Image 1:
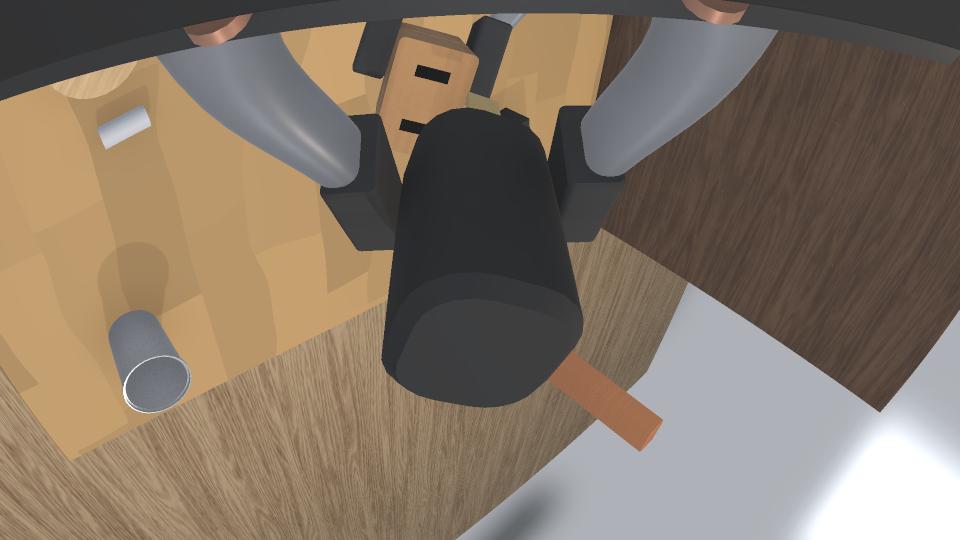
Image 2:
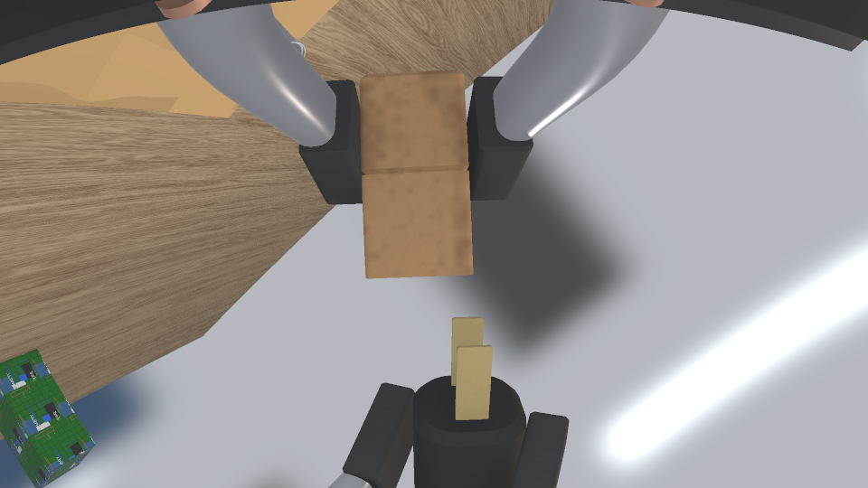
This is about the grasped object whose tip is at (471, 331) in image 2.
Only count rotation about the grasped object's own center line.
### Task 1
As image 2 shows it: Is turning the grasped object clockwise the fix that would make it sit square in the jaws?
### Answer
Yes
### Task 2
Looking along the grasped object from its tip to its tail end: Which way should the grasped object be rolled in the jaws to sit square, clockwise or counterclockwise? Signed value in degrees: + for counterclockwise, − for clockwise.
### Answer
-22.9
